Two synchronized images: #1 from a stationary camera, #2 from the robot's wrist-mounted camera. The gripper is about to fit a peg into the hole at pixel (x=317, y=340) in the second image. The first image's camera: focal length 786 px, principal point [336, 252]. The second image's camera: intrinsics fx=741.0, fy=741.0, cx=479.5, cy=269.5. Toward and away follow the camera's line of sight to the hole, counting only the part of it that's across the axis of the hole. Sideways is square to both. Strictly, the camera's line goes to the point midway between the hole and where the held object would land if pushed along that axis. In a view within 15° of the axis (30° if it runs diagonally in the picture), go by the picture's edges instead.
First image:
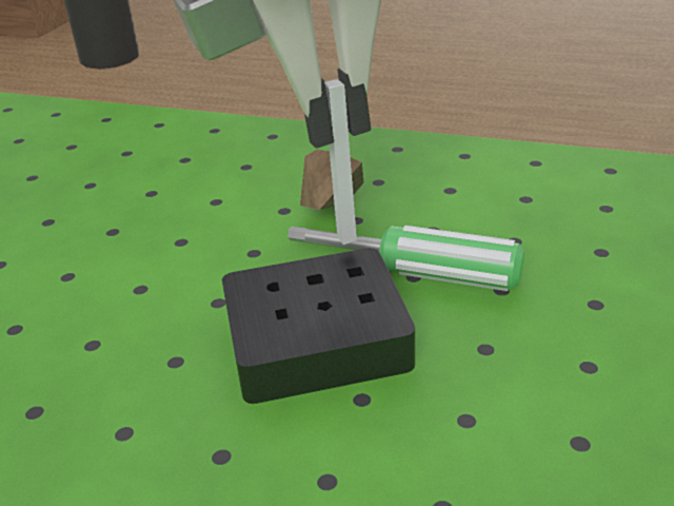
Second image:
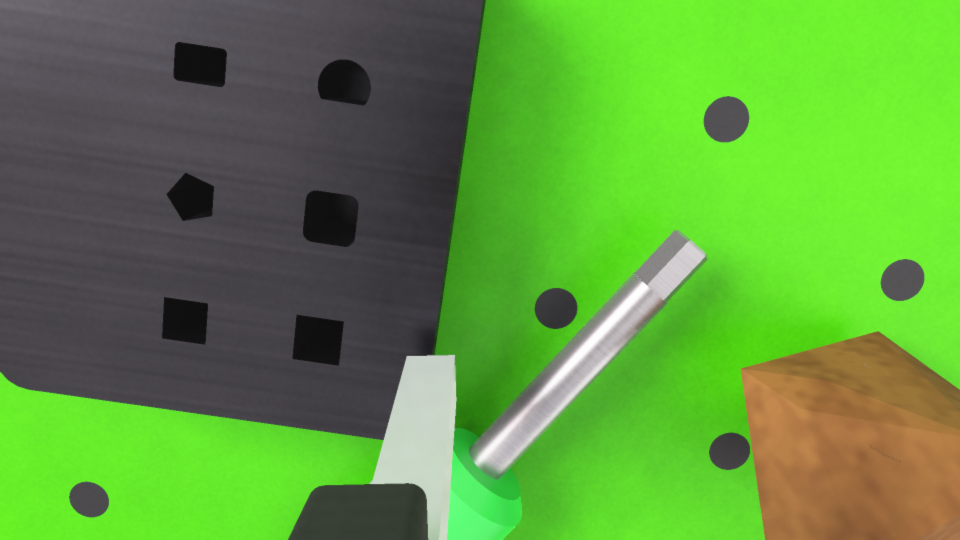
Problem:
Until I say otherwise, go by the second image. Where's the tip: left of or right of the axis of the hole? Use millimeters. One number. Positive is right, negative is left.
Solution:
18

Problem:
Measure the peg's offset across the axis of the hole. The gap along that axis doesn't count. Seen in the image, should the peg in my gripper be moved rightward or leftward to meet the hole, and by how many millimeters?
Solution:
Leftward, 18 mm

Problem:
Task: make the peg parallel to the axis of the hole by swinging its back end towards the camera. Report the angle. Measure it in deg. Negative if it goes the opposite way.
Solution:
-1

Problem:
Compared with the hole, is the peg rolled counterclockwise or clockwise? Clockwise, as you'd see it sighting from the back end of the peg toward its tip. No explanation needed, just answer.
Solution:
counterclockwise

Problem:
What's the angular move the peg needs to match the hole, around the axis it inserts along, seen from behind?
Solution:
10 degrees clockwise
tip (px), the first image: [347, 240]
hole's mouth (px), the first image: [355, 272]
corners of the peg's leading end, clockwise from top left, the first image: [339, 238], [350, 235], [355, 241], [343, 244]
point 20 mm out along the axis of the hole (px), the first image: [353, 236]
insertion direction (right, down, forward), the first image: [0.06, 0.82, 0.57]
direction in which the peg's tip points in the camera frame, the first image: [0.08, 0.82, 0.56]
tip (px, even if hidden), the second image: [431, 377]
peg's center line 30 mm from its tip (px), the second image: [415, 476]
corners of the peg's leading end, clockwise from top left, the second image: [410, 358], [451, 357], [453, 395], [412, 396]
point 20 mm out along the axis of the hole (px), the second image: [283, 391]
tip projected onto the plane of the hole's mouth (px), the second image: [434, 362]
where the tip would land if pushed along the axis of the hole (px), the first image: [347, 250]

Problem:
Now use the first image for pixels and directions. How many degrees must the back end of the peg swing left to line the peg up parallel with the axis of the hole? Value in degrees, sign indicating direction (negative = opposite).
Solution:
-1
